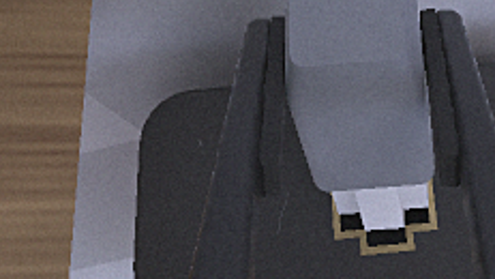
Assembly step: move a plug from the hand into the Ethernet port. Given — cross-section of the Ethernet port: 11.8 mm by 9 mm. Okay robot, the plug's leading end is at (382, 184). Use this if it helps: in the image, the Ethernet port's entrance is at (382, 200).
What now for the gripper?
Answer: Tilt the plug's rear end 4° to the right, pivoting on its tip. Roll it 2° anticlockwise, as seen from its rear end. Then push it straight in.
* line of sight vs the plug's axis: 20°
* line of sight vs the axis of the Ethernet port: 18°
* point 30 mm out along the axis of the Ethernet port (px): (382, 108)
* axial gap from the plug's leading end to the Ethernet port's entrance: 5.9 mm
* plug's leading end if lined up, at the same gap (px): (382, 184)
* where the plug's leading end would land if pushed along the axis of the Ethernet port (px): (382, 200)
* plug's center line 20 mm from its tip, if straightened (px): (382, 123)
